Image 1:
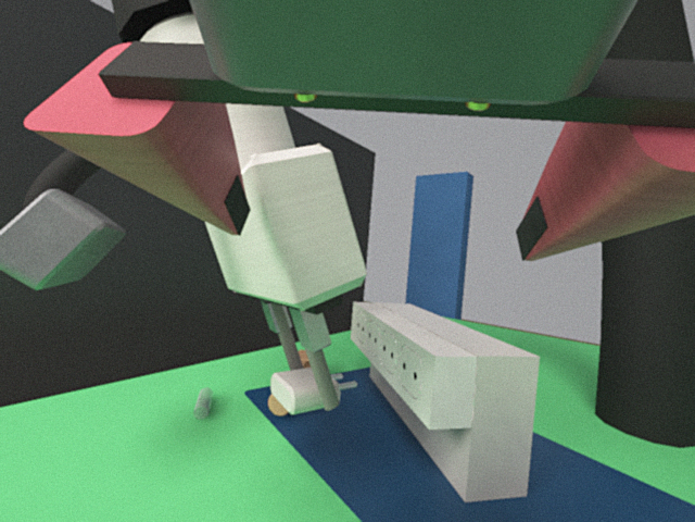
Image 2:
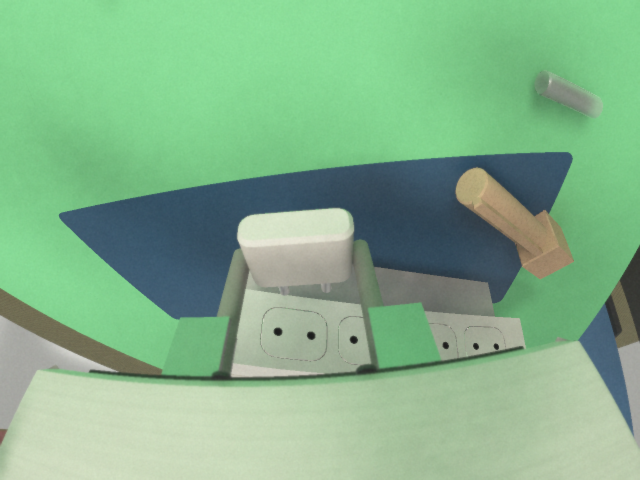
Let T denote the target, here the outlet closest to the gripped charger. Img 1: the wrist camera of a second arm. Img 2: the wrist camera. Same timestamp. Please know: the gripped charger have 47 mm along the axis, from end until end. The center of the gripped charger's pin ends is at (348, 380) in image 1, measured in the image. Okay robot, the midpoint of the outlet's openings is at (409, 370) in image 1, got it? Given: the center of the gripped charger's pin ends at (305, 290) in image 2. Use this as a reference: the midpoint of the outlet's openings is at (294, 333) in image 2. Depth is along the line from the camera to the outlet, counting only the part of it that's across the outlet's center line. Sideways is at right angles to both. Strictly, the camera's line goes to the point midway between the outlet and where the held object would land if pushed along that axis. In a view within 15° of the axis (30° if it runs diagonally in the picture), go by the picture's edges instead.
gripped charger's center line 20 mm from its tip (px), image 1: (321, 385)
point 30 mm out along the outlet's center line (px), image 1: (369, 370)
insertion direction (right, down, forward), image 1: [0.97, 0.07, 0.22]
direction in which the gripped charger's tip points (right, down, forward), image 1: [0.87, 0.02, 0.49]
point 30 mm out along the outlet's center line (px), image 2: (305, 314)
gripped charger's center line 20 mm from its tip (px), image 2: (301, 267)
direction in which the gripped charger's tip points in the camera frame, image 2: [0.06, 0.61, 0.79]
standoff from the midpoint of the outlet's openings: 45.0 mm
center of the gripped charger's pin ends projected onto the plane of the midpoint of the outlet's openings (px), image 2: (289, 324)
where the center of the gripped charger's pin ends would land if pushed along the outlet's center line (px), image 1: (410, 379)

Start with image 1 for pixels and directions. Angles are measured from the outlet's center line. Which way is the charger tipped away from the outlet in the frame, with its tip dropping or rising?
rising

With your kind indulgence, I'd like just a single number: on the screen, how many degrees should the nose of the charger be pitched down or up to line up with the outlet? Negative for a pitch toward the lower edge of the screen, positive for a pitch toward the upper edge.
-7.9°

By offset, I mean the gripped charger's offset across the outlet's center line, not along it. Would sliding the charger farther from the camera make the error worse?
No

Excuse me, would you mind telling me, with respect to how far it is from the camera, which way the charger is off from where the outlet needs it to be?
Too near the camera

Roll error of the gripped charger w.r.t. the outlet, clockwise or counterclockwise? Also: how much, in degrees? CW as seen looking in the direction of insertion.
4.6° counterclockwise

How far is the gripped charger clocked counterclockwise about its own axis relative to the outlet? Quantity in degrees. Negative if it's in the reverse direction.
4.6

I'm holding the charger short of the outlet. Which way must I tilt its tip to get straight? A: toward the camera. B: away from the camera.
A

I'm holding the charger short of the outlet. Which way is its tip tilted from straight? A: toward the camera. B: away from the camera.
B
